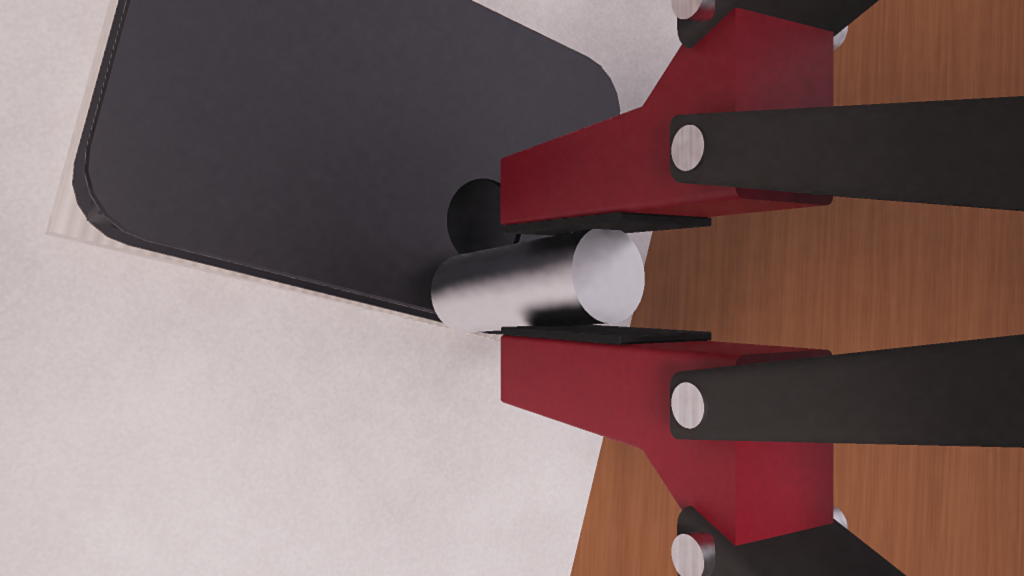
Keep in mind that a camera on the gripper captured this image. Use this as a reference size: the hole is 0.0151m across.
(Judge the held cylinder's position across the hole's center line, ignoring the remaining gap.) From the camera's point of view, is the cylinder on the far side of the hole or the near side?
The near side
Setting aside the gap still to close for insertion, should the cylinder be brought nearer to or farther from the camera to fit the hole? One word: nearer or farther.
farther
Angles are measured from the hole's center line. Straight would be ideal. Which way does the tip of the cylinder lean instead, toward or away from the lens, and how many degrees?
Toward the lens, 4°
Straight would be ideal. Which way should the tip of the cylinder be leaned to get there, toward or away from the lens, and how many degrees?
Away from the lens, 4°
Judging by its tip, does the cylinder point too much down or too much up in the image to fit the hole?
down
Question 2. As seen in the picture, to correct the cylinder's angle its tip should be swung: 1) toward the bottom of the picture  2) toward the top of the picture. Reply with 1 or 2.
2
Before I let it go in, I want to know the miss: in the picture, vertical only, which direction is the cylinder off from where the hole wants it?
Down
